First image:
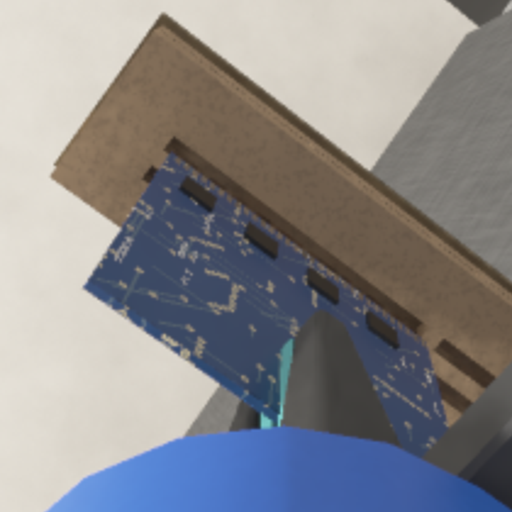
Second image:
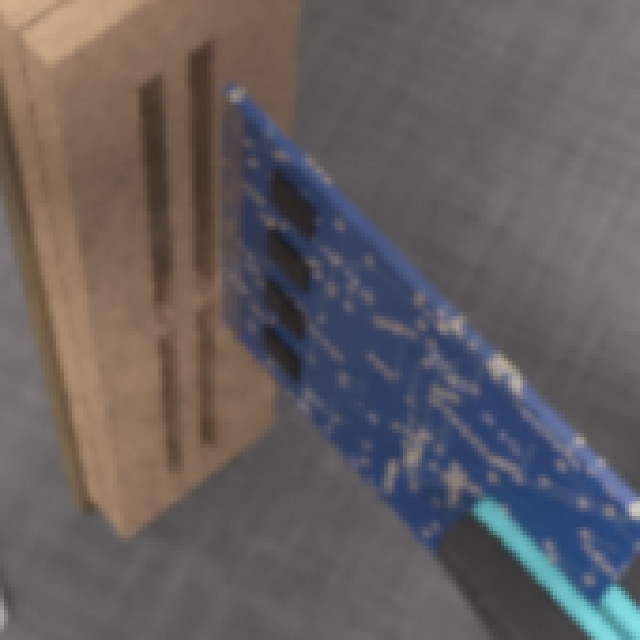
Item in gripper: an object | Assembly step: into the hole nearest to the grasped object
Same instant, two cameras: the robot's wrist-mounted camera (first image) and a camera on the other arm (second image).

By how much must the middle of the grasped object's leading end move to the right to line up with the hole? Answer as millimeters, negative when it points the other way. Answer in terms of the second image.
+0.5
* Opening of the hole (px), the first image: [300, 241]
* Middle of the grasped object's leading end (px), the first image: [299, 252]
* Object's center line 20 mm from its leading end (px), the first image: [298, 289]
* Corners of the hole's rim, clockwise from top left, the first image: [173, 135], [429, 327], [418, 340], [163, 149]
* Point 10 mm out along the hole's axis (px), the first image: [299, 257]
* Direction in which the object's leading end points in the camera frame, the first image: [0.02, -0.31, 0.95]
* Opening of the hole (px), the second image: [202, 185]
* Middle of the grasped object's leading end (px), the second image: [226, 216]
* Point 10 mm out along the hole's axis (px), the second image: [250, 236]
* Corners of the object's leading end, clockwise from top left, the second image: [221, 93], [232, 86], [230, 313], [222, 319]
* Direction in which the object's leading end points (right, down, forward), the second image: [-0.64, -0.70, 0.32]
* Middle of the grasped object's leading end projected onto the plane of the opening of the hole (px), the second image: [200, 188]
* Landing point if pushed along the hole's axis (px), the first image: [300, 243]

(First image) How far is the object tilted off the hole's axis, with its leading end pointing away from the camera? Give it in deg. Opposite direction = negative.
0.0

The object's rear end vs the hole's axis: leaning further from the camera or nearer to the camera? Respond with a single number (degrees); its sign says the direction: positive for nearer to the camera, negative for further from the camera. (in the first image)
0.0
